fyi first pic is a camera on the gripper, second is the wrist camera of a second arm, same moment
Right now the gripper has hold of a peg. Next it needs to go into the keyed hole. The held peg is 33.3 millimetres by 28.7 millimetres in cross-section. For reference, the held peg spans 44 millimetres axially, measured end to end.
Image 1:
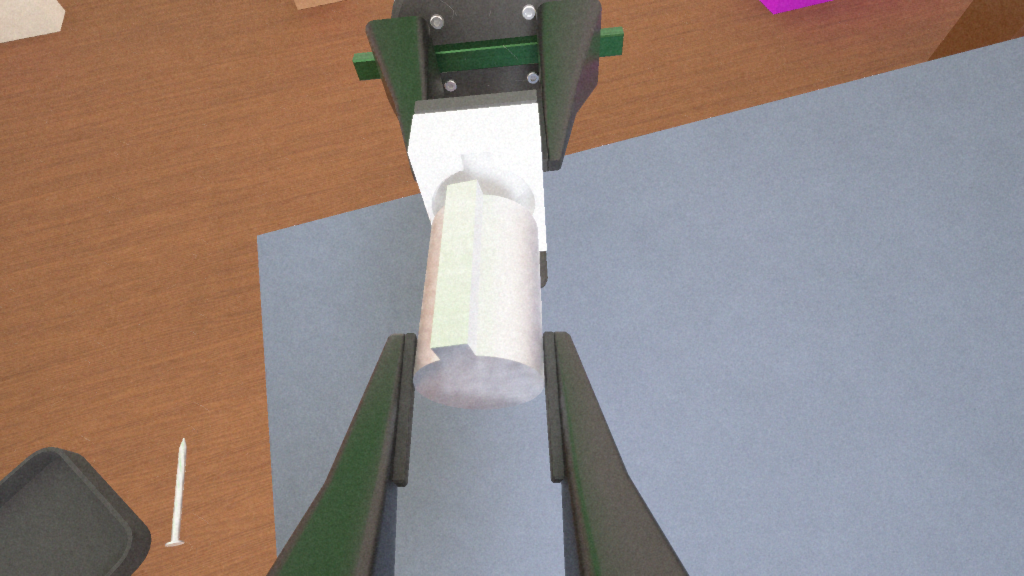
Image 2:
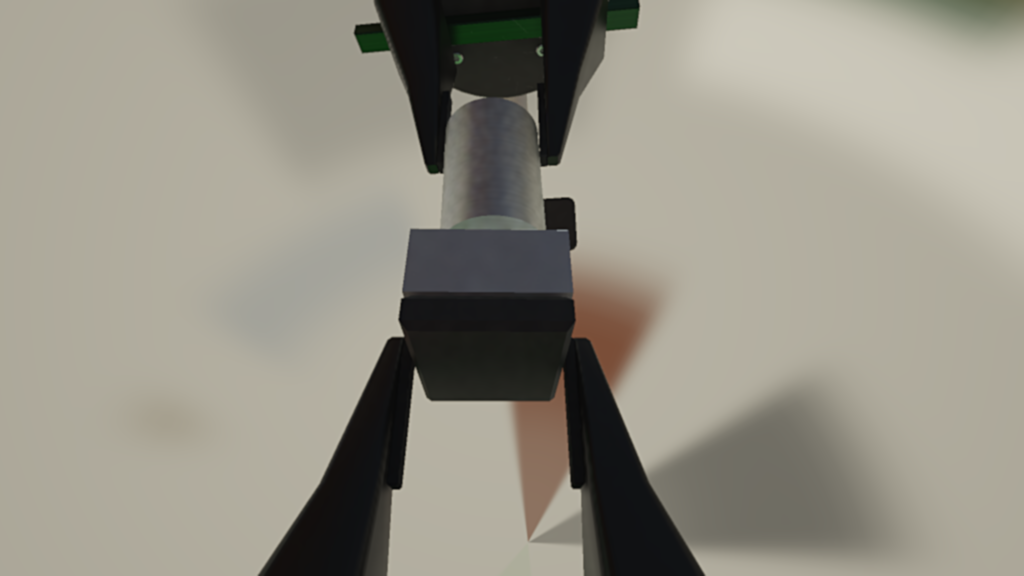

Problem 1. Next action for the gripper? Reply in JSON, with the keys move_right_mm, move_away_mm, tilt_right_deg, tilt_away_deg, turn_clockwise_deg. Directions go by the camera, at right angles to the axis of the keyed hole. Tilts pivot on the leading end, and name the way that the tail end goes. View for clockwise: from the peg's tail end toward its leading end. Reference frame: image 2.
{"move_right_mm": -0.4, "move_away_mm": -2.3, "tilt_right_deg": 1, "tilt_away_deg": 0, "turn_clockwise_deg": 9}
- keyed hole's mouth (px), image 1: (485, 208)
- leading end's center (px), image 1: (485, 233)
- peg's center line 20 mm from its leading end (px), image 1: (482, 294)
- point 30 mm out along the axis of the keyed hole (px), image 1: (484, 294)
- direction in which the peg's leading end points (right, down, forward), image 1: [0.00, -0.82, 0.57]
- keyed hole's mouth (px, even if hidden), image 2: (490, 282)
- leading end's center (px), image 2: (493, 250)
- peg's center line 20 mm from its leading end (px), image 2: (492, 194)
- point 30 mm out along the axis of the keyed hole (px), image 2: (492, 193)
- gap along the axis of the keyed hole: 11.6 mm
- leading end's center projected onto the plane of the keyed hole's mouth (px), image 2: (492, 287)
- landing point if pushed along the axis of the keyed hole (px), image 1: (485, 202)
